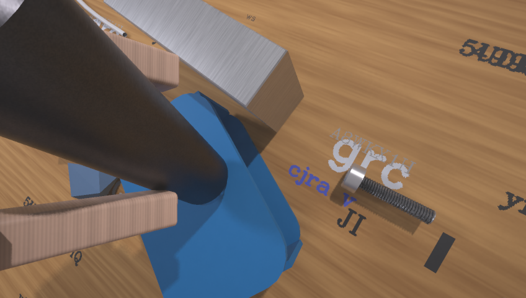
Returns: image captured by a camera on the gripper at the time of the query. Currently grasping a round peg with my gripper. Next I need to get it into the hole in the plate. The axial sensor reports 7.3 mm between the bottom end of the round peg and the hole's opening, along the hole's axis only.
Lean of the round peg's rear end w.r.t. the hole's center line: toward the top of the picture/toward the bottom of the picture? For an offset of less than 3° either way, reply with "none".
Up
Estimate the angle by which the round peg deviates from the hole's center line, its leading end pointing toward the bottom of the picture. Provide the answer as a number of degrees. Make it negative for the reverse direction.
+15
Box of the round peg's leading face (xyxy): [181, 156, 225, 200]
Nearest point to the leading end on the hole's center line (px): (195, 178)
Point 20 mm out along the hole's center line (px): (177, 178)
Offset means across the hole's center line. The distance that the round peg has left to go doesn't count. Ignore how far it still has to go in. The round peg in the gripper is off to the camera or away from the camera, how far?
To the camera, 4.0 mm.
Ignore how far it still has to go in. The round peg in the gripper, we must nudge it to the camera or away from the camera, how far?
Away from the camera, 4.0 mm.
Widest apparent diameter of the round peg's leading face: 47 px
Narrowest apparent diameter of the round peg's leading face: 40 px
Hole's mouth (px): (203, 178)
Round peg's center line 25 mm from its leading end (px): (175, 159)
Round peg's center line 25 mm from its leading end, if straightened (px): (164, 177)
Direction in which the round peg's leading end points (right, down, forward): [0.16, 0.38, 0.91]
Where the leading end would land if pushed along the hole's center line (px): (211, 177)
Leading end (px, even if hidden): (203, 177)
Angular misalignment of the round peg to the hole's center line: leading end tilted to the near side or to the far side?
Far side
